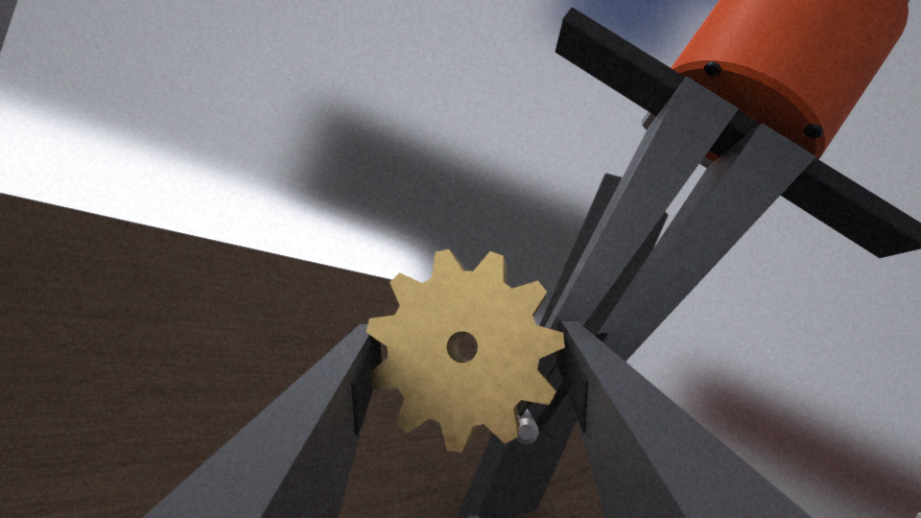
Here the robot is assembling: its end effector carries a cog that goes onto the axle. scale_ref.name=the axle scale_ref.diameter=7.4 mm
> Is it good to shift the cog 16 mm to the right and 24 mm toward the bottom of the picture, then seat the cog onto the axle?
No. Swing the cog's back end 5° to the right, pivoting on its leading end. Then make that move, and guide it straight on.
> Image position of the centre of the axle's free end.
(526, 432)
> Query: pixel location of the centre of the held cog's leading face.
(471, 346)
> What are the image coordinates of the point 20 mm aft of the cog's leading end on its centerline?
(462, 346)
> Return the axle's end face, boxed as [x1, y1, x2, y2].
[518, 424, 533, 439]
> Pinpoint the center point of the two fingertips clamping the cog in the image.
(468, 341)
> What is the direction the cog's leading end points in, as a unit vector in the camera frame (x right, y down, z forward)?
[0.13, 0.16, 0.98]
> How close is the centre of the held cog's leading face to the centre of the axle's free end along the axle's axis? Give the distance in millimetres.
Hard to tell from nearly end-on: about 0 to 8 mm. A side view would settle it.
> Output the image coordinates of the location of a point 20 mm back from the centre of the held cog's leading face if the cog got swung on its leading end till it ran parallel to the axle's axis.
(468, 347)
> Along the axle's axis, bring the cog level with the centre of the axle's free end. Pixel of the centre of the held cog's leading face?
(471, 346)
